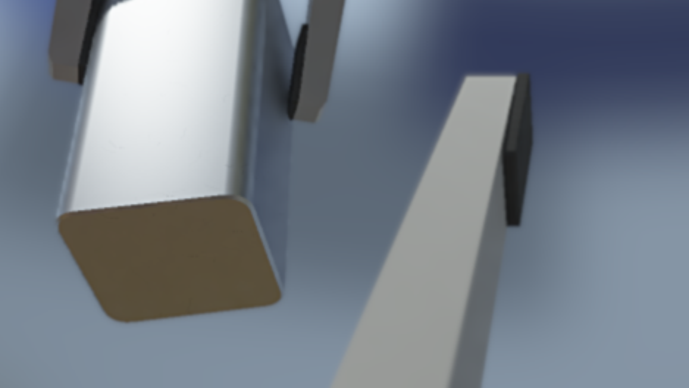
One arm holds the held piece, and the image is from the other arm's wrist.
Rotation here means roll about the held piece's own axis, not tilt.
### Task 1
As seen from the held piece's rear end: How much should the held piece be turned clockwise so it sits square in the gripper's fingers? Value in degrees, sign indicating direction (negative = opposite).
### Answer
-21
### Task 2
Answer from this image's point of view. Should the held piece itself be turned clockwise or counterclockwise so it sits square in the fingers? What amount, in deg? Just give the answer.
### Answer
clockwise, 21°
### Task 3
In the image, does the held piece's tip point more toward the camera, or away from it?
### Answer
toward
